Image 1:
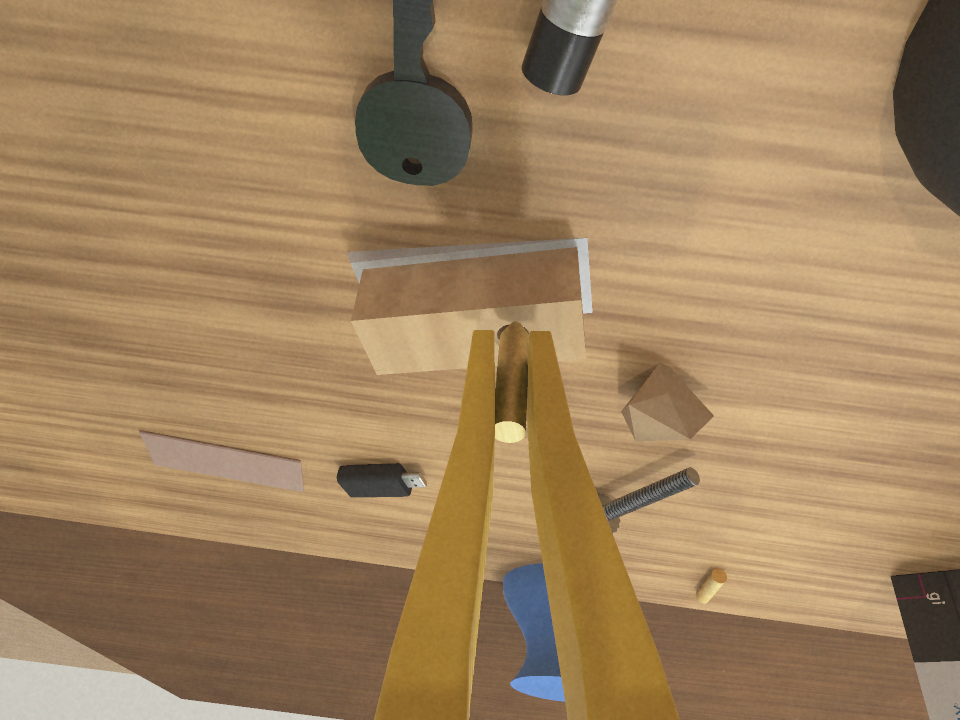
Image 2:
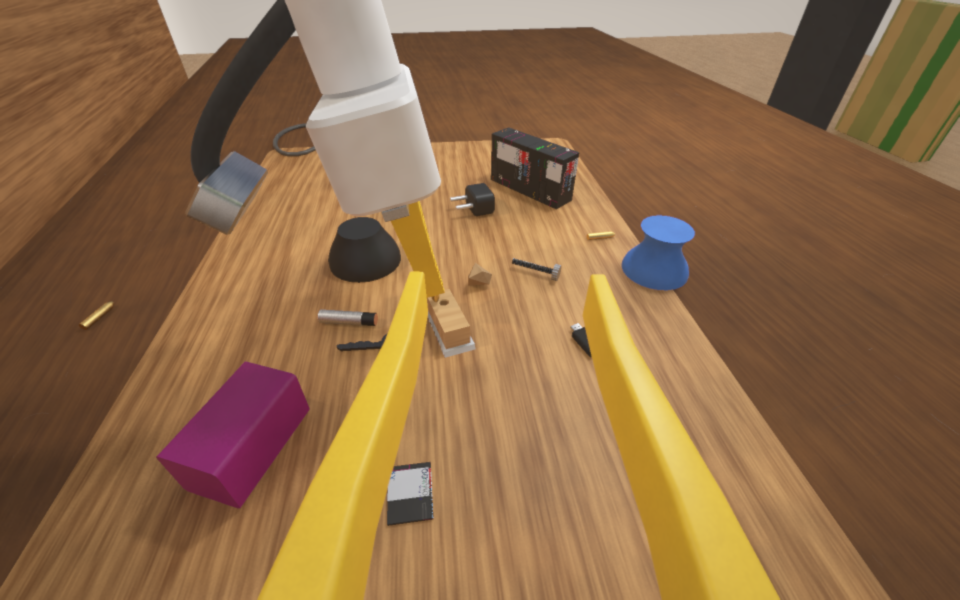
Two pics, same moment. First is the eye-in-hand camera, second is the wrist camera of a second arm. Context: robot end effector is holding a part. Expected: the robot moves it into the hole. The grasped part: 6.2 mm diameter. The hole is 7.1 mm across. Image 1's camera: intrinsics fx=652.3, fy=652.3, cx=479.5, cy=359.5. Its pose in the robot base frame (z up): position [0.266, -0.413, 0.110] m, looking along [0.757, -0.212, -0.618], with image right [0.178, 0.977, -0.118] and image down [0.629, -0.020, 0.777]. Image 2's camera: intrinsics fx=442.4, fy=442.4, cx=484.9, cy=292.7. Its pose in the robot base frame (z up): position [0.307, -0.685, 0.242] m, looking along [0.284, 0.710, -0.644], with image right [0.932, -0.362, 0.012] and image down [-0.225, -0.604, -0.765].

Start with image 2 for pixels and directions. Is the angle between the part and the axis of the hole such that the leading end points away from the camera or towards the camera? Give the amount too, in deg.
away, 2 degrees

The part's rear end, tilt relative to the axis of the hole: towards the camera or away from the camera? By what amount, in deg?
towards, 2 degrees

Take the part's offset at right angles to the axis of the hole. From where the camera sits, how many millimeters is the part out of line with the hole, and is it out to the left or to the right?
5.4 mm, to the left

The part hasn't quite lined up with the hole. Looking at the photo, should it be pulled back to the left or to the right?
It should be pulled back to the right.

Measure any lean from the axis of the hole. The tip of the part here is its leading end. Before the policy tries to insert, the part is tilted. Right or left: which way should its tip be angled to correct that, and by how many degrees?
Left, 5 degrees
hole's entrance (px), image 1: (513, 337)
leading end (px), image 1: (515, 326)
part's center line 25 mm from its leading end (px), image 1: (509, 418)
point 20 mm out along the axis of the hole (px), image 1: (511, 413)
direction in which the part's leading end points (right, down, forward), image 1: [0.08, -0.71, 0.70]
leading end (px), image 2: (436, 301)
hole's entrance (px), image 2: (443, 302)
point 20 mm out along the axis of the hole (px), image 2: (441, 280)
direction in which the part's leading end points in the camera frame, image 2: [0.10, 0.77, 0.63]
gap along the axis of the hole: 1.6 mm
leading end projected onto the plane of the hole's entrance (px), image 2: (436, 302)
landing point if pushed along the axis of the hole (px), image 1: (515, 320)

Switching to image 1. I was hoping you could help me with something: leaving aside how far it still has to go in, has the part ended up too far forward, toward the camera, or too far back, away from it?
forward

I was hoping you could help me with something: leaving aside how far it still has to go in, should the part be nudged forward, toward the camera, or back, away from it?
back
